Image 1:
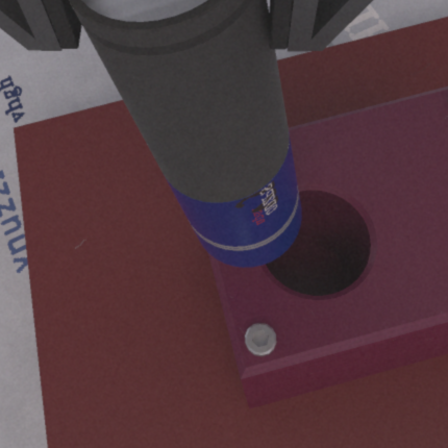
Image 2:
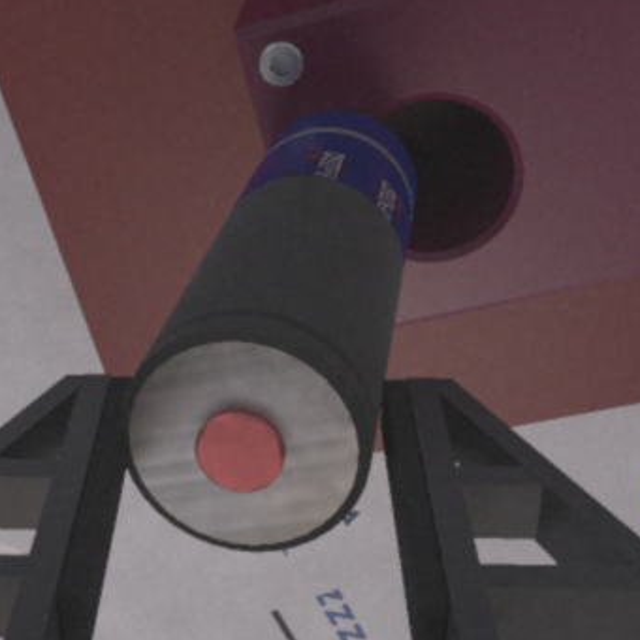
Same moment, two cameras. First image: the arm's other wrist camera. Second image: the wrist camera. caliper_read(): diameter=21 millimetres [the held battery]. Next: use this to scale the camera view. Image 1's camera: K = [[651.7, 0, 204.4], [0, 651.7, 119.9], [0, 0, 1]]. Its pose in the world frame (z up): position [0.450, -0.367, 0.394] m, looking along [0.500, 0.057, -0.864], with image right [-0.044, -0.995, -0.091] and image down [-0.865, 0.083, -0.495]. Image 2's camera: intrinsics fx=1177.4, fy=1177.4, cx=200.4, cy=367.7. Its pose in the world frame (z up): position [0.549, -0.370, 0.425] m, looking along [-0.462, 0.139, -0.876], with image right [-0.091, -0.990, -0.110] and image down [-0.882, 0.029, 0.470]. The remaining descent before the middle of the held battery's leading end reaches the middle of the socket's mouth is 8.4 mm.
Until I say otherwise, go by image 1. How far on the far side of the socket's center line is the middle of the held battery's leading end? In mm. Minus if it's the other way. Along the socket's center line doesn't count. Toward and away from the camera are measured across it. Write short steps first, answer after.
Image 1: tip at x=247, y=215, socket at x=314, y=238
Image 2: tip at x=336, y=187, socket at x=432, y=180
Let g be the gap along the axis, d the offset away from image 1's camera, and s the offset to the right in image 1
s ≈ -13.4 mm
In image 1 it looks 1.9 mm out along the axis: 0.34 g + 0.93 d + 0.14 s = 1.9
In image 2 it looks -1.8 mm out along the axis: 0.33 g - 0.9 d + 0.29 s = -1.8
Solving: g = 8.7 mm, d = 0.9 mm
Final answer: 0.9

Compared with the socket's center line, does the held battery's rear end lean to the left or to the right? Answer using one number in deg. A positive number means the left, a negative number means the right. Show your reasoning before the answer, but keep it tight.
Tip at x=247, y=215
50 mm back along its center line: x=195, y=64
If it were straight, that would be at x=234, y=71
The difference has a component of 39.9 px to the left
At about 7.69 px/mm, that's 39.9 / 7.69 = 5.2 mm
Its rear end leans asin(5.2 / 50) = 6° that way, so its tip points to the right
Final answer: 6

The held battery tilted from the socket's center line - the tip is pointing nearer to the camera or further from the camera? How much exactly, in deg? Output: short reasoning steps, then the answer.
Tip at x=247, y=215
50 mm back along its center line: x=195, y=64
If it were straight, that would be at x=234, y=71
The difference has a component of 8.2 px further from the camera
At about 6.45 px/mm, that's 8.2 / 6.45 = 1.3 mm
Its rear end leans asin(1.3 / 50) = 1° that way, so its tip points nearer to the camera
Final answer: nearer, 1 degree
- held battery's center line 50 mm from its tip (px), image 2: x=279, y=344
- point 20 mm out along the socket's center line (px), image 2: x=442, y=233
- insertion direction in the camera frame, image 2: [0.11, -0.47, 0.88]
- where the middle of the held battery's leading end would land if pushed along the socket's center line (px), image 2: x=337, y=167
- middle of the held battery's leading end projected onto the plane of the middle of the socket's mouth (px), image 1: x=248, y=230

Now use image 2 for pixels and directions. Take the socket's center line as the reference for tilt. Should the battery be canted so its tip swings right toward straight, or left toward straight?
Left

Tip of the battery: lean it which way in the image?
Left
